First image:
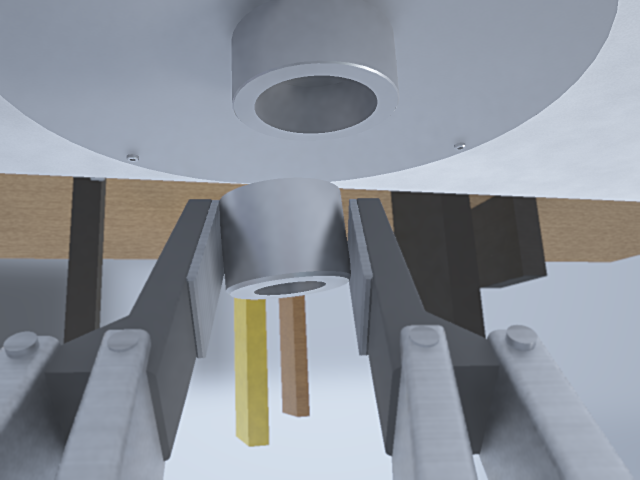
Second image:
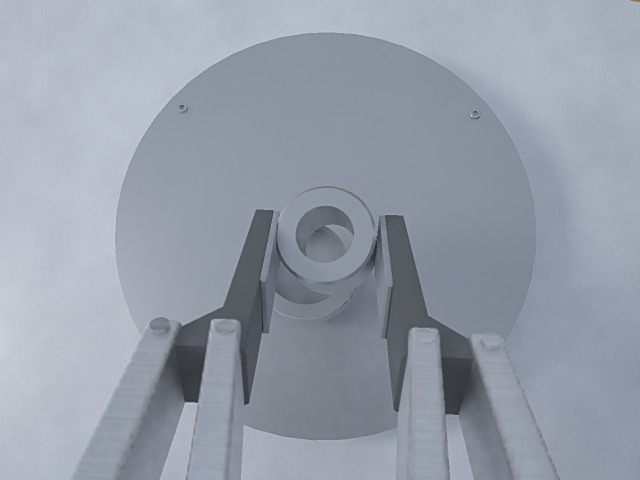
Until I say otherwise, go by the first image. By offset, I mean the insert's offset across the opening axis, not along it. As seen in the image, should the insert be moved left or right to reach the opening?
Right
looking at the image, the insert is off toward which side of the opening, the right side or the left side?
the left side
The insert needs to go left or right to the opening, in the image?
Right
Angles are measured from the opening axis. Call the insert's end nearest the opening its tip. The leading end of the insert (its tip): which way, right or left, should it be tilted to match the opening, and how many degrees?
Right, 4°
